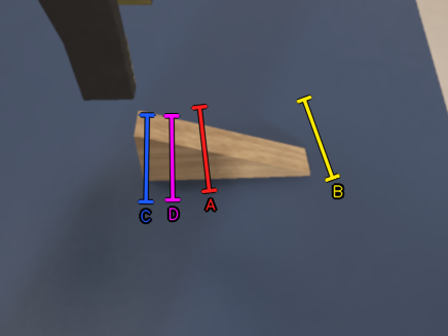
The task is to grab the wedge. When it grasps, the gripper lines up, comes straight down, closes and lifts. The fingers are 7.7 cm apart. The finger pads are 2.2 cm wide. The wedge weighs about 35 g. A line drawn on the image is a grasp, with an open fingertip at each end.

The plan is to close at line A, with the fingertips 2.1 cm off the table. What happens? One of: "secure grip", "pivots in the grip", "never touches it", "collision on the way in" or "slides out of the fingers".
secure grip
